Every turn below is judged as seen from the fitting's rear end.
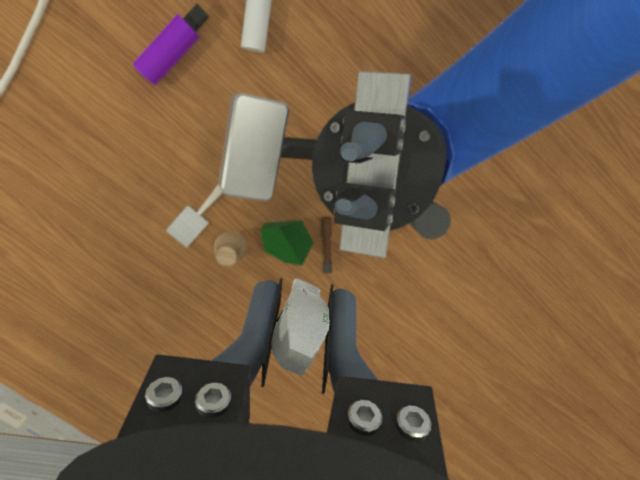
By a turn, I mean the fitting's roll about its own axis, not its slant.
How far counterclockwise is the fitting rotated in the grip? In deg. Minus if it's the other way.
-19
